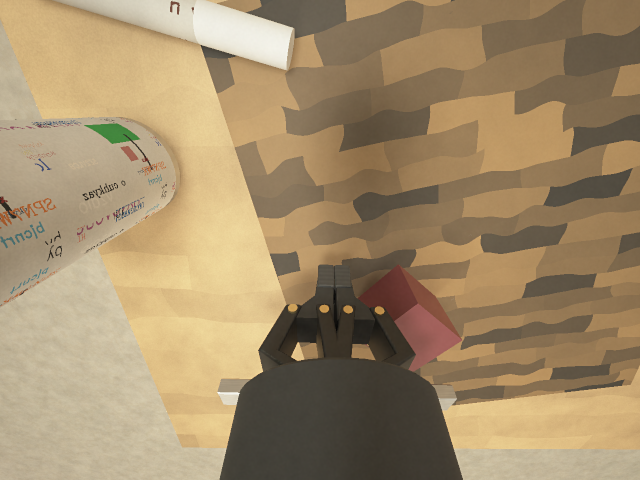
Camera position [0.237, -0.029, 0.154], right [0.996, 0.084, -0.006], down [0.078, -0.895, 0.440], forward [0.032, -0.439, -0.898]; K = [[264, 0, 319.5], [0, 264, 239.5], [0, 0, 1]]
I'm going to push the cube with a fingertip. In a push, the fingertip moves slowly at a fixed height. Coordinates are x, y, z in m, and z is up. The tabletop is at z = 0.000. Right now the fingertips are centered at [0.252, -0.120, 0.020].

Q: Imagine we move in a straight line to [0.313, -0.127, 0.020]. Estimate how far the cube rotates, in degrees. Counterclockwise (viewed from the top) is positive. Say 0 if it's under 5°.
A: -49
